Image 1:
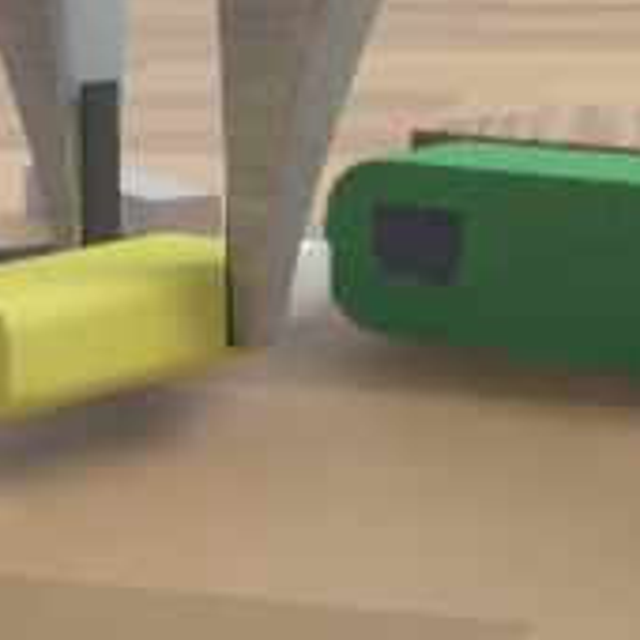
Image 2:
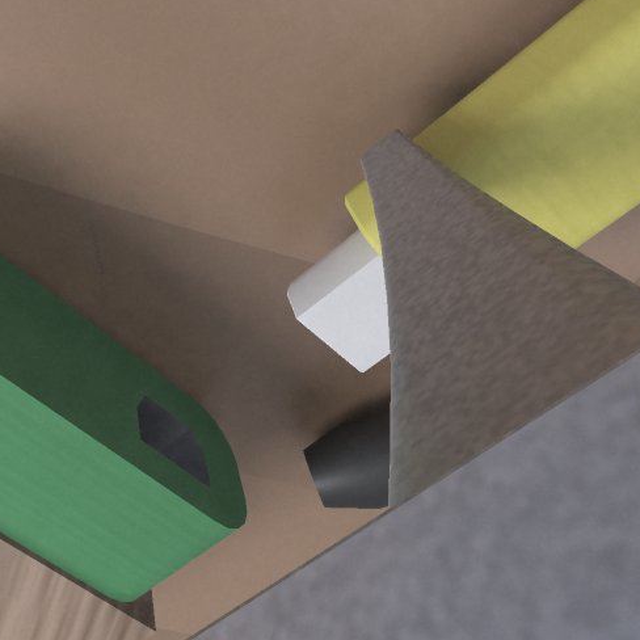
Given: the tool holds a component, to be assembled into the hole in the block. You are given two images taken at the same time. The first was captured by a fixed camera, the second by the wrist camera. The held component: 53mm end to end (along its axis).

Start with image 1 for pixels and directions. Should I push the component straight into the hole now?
Yes. It's lined up and straight, so push it straight in.
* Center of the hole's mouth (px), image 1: (417, 243)
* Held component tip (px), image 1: (287, 274)
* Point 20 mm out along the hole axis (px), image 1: (312, 268)
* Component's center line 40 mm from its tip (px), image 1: (35, 331)
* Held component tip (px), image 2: (319, 324)
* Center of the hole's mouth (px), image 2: (172, 437)
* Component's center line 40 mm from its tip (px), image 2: (617, 98)
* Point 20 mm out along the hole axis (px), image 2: (290, 347)
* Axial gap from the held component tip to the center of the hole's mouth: 24.6 mm
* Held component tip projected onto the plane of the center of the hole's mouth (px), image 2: (171, 436)
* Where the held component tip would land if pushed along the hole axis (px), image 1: (418, 243)
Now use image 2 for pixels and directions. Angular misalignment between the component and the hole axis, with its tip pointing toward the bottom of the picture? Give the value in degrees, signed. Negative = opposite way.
-0.1
